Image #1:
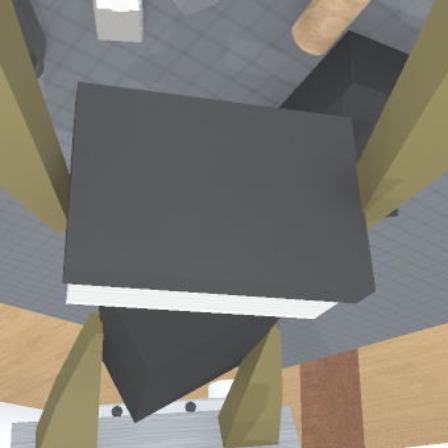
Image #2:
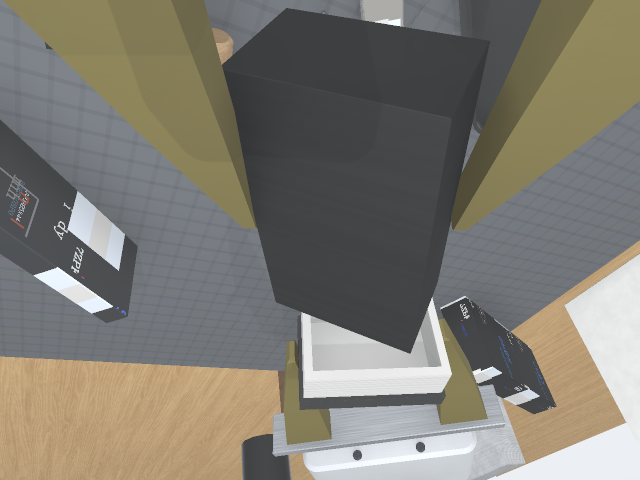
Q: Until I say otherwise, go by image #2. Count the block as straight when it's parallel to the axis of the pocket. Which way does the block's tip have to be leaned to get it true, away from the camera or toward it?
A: Toward
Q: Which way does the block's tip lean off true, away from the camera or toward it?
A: Away
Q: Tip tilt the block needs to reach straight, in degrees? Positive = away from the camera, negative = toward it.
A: -2.9°
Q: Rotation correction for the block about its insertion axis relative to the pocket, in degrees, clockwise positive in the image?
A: -28.8
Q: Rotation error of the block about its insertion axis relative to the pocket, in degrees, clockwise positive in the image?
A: +28.8
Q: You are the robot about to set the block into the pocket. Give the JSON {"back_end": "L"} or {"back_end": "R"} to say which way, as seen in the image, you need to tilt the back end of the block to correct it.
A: {"back_end": "R"}
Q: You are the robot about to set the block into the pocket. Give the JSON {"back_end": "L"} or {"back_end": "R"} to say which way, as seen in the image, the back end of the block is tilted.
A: {"back_end": "L"}
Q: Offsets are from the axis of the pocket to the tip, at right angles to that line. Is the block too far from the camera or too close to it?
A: Too close to the camera, by 4 mm.
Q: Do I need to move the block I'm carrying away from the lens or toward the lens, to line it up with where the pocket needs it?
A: I need to move it away from the lens.
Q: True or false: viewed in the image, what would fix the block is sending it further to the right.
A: True
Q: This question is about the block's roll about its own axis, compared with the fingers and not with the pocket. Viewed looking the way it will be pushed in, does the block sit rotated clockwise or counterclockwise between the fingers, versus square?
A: clockwise
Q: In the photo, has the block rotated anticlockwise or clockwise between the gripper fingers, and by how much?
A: It has rotated 24.3° clockwise between the fingers.
